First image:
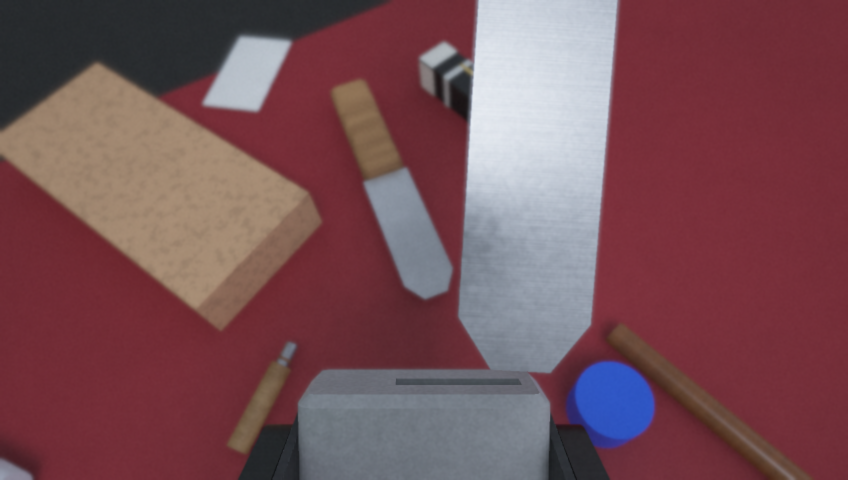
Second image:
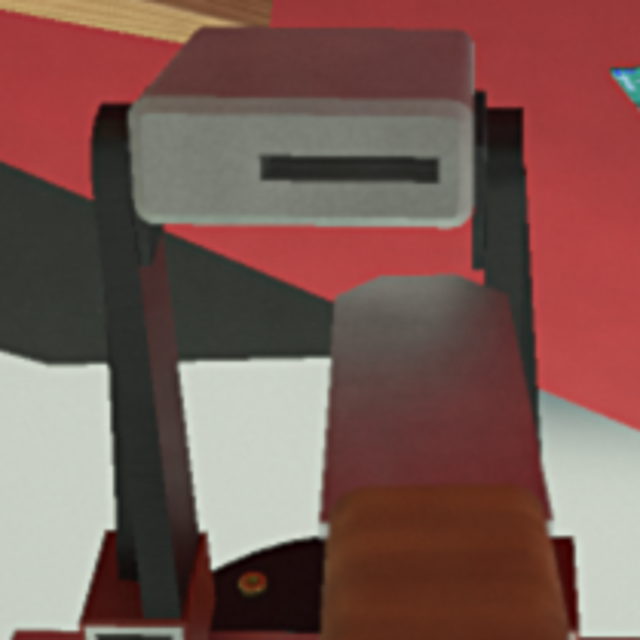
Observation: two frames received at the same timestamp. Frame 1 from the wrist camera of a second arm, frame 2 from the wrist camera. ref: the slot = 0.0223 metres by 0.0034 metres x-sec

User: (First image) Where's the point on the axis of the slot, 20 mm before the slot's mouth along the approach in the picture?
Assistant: [458, 270]

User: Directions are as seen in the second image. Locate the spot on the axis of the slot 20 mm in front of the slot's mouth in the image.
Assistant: [336, 218]

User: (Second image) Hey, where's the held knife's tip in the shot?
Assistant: [419, 277]

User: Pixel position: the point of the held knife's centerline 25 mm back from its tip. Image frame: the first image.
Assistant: [531, 210]

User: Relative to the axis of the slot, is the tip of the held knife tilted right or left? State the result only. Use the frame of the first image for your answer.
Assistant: Left

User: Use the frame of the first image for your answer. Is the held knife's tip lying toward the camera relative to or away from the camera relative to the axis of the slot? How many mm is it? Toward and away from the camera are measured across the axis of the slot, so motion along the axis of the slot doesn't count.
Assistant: 11 mm toward

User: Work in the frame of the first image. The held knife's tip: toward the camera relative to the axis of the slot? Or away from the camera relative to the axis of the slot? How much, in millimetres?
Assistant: 11 mm toward

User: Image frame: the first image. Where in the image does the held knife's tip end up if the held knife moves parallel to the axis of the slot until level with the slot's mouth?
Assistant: [519, 407]

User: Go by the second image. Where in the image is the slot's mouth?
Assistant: [349, 169]

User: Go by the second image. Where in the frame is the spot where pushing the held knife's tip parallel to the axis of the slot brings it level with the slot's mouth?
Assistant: [421, 261]

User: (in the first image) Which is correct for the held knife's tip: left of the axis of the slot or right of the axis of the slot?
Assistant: Right

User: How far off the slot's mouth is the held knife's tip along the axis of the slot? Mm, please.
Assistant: 6 mm

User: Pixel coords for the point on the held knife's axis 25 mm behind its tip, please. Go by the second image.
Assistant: [425, 357]

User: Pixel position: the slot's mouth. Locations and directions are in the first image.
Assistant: [457, 381]

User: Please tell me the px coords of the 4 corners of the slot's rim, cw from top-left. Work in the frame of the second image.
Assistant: [259, 155], [440, 157], [440, 183], [260, 181]

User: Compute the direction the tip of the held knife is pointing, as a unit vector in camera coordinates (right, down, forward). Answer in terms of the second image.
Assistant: [-0.05, -0.35, 0.94]

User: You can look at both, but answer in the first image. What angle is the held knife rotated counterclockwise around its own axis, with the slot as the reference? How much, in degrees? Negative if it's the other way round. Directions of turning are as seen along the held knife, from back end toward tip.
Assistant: 0

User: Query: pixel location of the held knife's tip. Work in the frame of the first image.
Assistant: [520, 370]

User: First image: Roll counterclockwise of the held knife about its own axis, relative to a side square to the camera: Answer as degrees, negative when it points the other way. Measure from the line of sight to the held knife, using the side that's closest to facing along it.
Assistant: 12
